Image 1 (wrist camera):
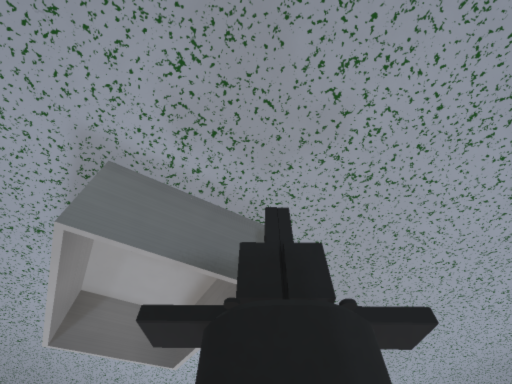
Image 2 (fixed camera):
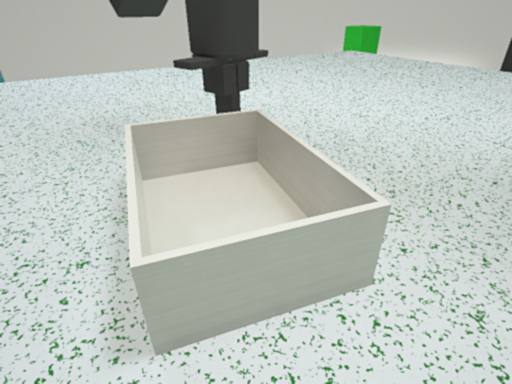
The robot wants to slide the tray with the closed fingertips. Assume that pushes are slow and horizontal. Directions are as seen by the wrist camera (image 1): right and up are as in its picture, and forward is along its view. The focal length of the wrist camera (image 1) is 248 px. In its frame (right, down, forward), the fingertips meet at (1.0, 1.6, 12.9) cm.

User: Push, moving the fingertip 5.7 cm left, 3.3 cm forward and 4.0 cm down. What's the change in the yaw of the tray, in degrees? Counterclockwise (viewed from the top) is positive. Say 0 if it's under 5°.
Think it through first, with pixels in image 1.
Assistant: The push goes from (275, 223) to (183, 278).
In image 1, it goes mostly left.
The center of mass is at (152, 280). Projected to the push's height, it's at (144, 303).
The push's line passes through the center of mass.
Pushing left, through the center of mass, slides it with almost no turn.
Answer: 0
